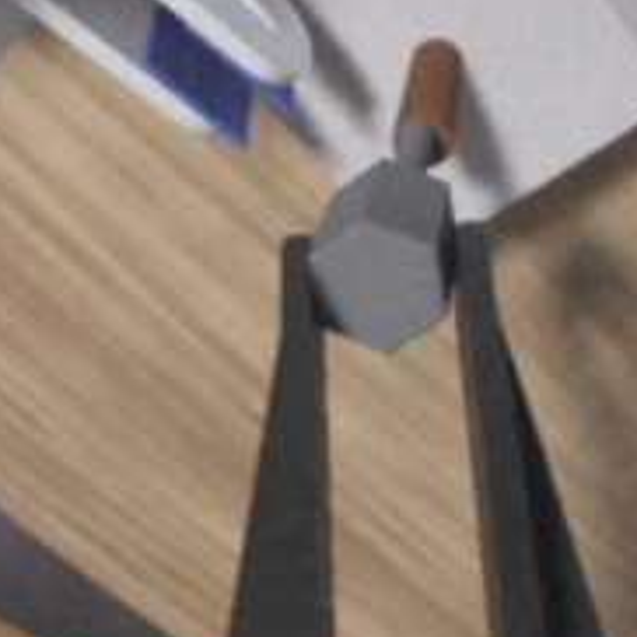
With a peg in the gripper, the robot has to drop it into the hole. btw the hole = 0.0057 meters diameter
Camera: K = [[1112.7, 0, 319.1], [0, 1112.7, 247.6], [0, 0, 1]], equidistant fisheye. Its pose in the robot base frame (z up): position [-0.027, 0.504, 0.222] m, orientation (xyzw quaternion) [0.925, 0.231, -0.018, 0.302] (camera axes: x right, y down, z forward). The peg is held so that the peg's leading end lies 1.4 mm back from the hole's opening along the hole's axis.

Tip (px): (418, 133)
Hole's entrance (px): (421, 142)
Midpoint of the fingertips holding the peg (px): (383, 249)
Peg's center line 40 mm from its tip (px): (385, 256)
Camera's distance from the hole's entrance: 16.8 cm
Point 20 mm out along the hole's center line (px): (408, 212)
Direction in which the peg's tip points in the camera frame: [0.18, -0.45, 0.88]
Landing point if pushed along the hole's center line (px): (419, 129)
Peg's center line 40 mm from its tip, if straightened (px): (385, 290)

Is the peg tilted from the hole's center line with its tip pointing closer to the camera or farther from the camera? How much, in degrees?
Farther, 7 deg

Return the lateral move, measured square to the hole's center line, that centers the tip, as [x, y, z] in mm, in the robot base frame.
[1.3, -1.9, 0.0]

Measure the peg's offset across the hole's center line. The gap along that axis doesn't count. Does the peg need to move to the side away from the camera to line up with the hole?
Yes

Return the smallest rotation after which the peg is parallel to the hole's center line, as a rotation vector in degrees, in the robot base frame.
[6, 3, 0]

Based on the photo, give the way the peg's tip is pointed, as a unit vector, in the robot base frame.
[0.06, -0.10, -0.99]

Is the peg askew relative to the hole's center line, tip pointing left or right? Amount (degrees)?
Right, 1 deg

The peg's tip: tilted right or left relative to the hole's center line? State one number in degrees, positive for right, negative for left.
+1

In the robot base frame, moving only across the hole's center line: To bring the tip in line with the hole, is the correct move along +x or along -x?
+x
